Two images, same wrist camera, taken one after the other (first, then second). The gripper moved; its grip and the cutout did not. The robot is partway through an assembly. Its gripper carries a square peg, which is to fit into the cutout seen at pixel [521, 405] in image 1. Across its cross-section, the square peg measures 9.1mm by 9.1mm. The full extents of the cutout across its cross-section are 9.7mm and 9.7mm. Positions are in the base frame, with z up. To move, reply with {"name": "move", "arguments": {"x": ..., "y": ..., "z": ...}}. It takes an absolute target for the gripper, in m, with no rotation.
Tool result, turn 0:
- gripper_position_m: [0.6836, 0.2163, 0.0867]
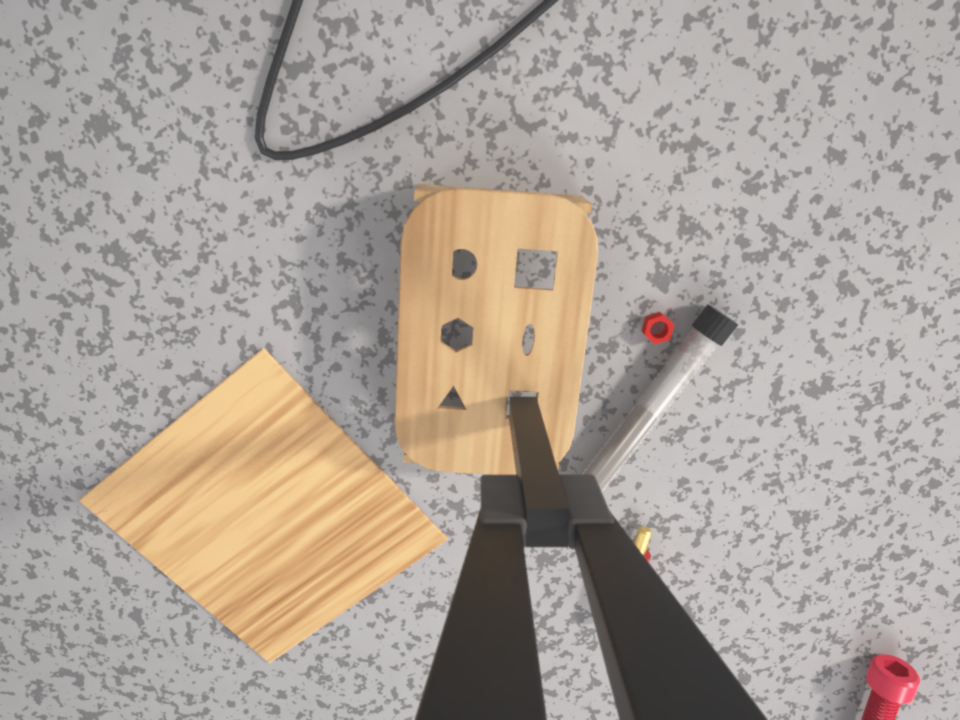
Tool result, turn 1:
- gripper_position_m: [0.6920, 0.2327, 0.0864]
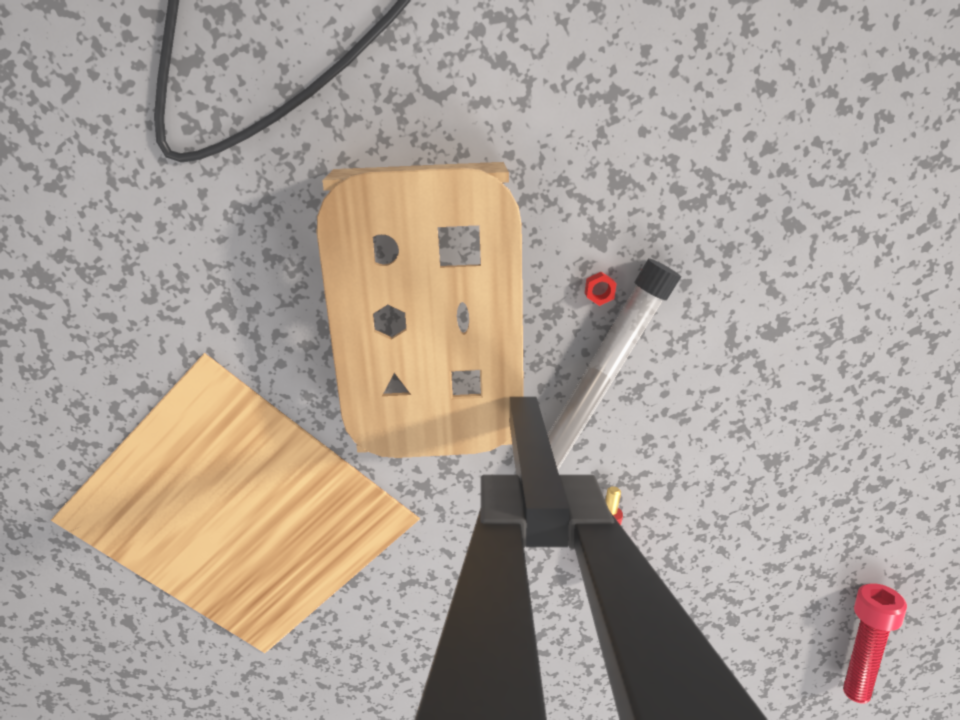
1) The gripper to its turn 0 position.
{"name": "move", "arguments": {"x": 0.6836, "y": 0.2163, "z": 0.0867}}

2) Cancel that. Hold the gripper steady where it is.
{"name": "move", "arguments": {"x": 0.6920, "y": 0.2327, "z": 0.0864}}
